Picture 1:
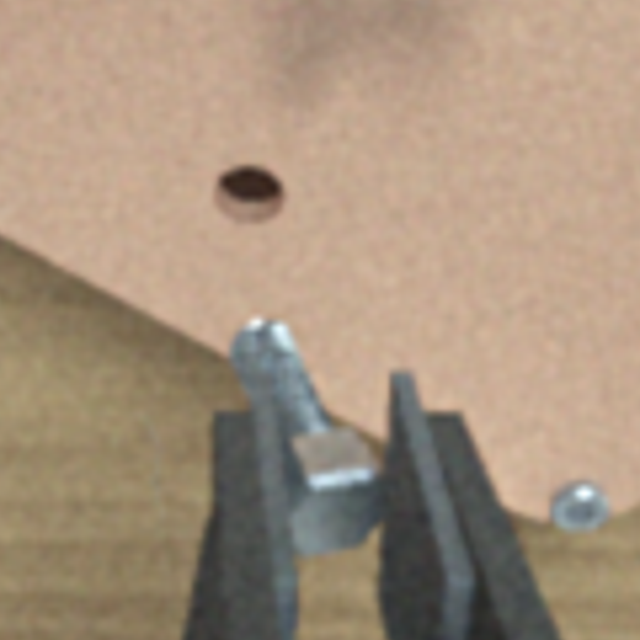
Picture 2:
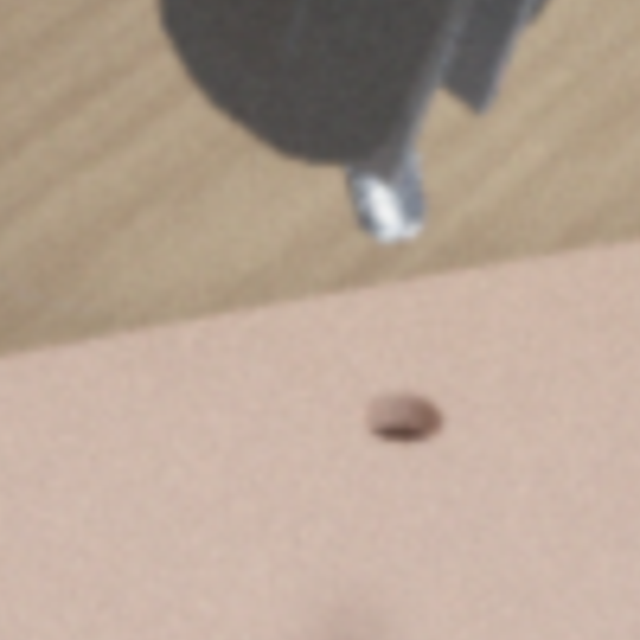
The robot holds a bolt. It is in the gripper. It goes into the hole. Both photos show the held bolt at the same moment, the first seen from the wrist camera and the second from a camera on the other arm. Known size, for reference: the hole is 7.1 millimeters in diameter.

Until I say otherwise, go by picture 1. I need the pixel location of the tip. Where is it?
(259, 343)
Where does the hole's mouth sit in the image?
(249, 195)
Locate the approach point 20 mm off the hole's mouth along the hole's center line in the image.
(232, 324)
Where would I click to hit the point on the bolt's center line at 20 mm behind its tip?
(327, 495)
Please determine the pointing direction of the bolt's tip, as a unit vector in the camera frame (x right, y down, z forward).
[-0.25, -0.68, 0.69]
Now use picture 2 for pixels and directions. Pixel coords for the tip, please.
(391, 214)
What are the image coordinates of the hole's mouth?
(401, 417)
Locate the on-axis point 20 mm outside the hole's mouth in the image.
(419, 218)
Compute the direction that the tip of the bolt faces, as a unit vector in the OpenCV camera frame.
[0.21, 0.44, 0.87]
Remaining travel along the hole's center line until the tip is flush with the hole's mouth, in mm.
21 mm
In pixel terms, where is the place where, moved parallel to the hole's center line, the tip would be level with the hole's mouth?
(373, 426)
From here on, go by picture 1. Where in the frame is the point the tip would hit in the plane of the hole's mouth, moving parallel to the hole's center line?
(274, 205)
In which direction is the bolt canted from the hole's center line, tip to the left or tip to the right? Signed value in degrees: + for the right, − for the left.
-20.5
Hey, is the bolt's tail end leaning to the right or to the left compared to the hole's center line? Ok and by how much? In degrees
right, 20.5°
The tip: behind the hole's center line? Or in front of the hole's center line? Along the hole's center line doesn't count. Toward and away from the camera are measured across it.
behind
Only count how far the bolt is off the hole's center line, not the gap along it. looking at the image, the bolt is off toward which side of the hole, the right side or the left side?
the right side
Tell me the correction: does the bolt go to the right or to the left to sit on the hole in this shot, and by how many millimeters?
To the left, 3 millimeters
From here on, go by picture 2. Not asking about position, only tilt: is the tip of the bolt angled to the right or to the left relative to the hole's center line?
right
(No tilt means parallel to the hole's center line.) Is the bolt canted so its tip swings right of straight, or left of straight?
Right
